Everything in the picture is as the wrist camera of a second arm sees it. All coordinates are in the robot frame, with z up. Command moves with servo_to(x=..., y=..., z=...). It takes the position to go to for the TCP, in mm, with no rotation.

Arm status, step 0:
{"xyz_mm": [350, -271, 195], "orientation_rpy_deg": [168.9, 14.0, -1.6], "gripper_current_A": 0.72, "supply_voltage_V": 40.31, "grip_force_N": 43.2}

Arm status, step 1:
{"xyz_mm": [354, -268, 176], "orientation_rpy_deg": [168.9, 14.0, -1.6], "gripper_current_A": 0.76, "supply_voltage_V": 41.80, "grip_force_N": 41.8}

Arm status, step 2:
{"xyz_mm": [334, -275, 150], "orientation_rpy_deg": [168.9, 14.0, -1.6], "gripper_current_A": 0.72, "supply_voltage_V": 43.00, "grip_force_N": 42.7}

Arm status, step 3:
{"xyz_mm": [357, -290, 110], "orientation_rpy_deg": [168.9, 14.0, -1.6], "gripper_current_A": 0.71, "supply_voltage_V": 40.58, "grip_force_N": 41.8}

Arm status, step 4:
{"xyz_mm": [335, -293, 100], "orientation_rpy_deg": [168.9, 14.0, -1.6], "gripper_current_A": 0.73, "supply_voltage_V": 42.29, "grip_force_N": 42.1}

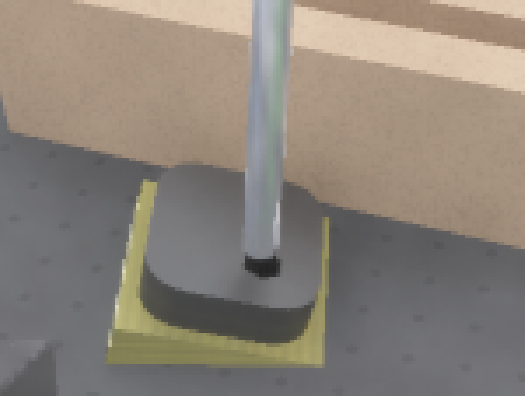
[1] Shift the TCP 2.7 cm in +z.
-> servo_to(x=335, y=-293, z=127)
